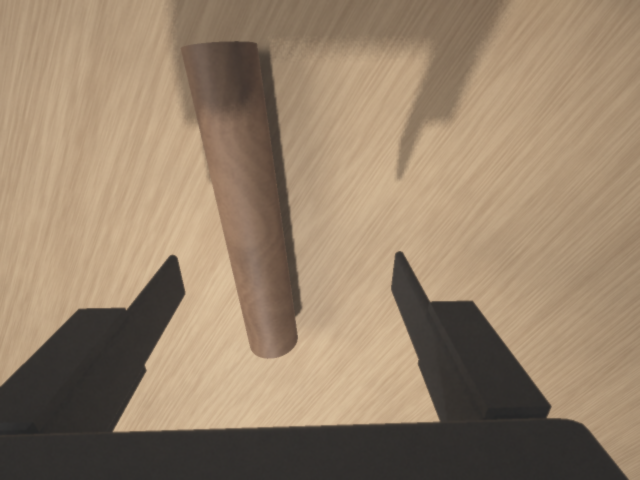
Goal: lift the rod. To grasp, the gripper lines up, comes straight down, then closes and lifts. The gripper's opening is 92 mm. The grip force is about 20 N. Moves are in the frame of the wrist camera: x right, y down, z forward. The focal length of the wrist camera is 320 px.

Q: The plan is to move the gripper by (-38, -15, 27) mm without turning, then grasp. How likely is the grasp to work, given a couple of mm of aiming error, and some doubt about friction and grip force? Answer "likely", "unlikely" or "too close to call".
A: likely

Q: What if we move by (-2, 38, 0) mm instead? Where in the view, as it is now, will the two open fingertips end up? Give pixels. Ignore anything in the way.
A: (177, 362) and (386, 357)

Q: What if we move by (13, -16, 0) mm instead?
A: (213, 237) and (422, 234)

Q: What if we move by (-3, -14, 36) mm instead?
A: (206, 241) and (373, 239)

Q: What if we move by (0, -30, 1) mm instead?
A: (183, 206) and (391, 204)
